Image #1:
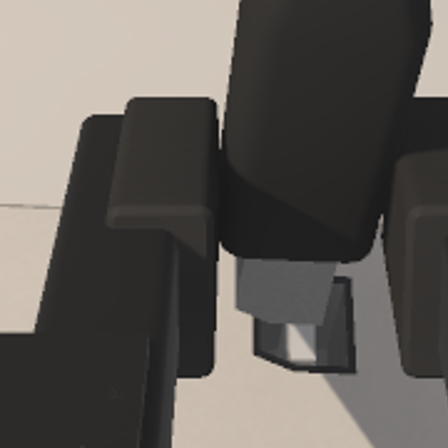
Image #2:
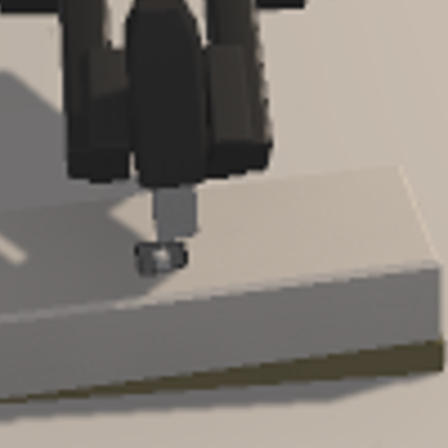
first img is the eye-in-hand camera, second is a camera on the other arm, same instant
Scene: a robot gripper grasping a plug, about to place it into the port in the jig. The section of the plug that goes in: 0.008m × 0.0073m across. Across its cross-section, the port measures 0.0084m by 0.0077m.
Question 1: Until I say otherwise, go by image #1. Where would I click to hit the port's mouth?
x=303, y=322
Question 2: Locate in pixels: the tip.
x=277, y=284
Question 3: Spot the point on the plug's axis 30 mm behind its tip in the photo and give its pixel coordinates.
x=321, y=65
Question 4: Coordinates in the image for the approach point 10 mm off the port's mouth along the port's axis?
x=317, y=262
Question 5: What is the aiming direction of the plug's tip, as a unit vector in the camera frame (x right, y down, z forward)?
[-0.09, 0.65, 0.75]
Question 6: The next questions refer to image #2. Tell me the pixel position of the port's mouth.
x=161, y=256
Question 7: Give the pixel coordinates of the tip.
x=176, y=228
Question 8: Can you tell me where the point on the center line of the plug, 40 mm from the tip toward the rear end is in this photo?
x=161, y=28
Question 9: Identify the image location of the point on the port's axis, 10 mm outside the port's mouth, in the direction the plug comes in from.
x=158, y=210
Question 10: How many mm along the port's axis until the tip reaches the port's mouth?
5.9 mm
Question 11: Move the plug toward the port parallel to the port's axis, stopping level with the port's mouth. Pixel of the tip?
x=178, y=255
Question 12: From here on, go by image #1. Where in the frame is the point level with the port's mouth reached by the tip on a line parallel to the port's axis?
x=270, y=319
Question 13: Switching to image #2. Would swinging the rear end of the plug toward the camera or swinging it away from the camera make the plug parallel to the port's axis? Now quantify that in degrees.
0 degrees
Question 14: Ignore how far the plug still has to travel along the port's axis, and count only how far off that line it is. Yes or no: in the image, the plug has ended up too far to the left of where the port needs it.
No
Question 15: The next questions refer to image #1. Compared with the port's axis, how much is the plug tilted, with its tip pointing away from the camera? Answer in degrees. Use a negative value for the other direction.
0
